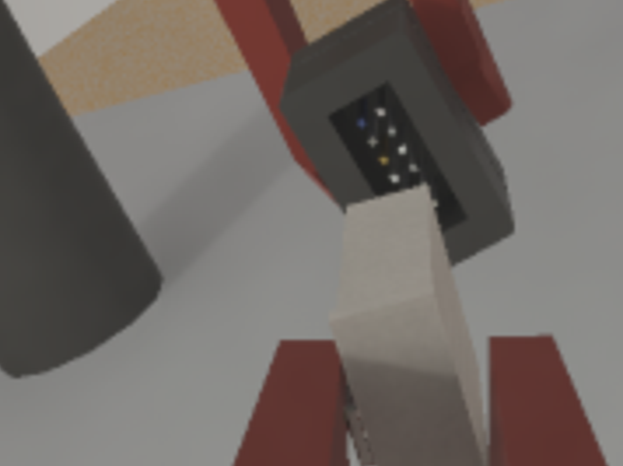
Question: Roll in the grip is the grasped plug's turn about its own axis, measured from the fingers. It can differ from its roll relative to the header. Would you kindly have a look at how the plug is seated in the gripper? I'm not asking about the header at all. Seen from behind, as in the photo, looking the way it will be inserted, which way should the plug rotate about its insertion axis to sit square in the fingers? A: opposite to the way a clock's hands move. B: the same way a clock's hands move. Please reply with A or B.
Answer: B
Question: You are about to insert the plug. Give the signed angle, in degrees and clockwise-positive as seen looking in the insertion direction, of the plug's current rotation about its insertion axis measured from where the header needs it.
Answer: +14°
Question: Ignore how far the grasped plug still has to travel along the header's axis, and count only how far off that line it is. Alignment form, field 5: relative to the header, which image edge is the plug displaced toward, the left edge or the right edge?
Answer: Right edge
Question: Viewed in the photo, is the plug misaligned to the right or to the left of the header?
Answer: Right
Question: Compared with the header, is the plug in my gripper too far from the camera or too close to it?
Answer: It's too close to the camera.
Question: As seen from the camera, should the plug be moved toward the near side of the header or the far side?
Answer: far
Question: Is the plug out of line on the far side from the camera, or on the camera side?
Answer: On the camera side, 0.9 mm.
